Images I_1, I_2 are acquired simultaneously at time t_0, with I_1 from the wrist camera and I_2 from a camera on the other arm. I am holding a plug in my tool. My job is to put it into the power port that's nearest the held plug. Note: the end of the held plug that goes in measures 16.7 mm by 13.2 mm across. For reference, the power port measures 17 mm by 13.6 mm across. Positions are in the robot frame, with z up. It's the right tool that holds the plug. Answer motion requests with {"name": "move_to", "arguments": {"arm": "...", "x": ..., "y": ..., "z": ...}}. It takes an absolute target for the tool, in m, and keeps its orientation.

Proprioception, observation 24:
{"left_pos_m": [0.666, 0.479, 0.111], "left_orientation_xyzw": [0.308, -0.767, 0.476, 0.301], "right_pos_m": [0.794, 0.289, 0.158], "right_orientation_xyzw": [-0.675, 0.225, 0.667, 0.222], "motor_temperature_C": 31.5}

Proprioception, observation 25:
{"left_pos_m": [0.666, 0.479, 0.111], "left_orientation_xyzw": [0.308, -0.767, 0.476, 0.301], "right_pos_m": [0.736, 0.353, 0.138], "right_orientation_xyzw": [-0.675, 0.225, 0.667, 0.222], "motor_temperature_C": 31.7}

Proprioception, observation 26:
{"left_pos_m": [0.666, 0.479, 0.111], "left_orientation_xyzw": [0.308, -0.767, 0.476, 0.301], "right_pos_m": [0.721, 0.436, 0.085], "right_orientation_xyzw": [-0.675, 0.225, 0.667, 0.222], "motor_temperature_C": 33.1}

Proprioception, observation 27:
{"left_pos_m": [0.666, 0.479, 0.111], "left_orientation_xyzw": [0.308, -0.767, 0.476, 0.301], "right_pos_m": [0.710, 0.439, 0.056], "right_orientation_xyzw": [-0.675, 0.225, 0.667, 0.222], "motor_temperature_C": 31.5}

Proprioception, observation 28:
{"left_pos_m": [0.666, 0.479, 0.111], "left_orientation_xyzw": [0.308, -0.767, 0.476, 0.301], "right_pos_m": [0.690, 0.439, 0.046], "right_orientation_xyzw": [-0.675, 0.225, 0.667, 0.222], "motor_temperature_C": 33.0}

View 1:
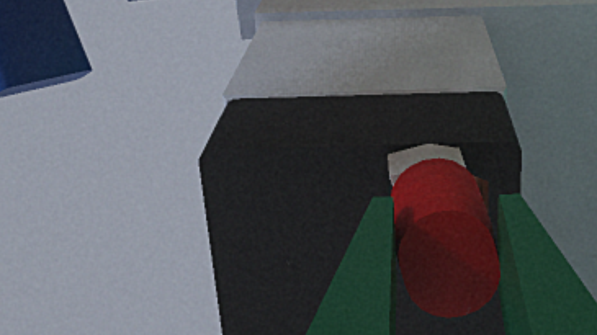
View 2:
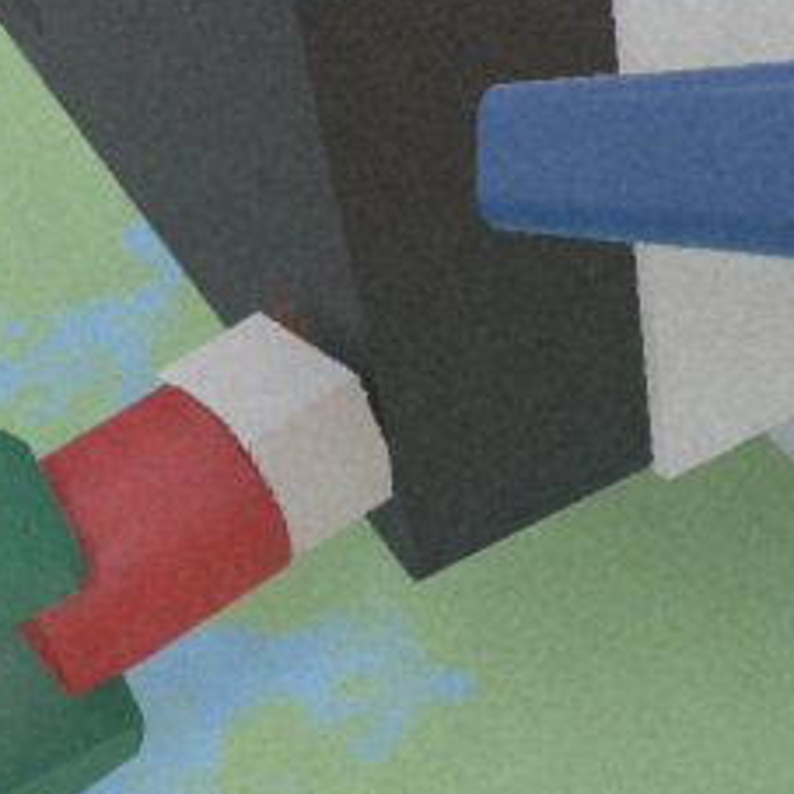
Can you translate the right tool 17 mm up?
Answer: {"name": "move_to", "arguments": {"arm": "right", "x": 0.690, "y": 0.439, "z": 0.063}}
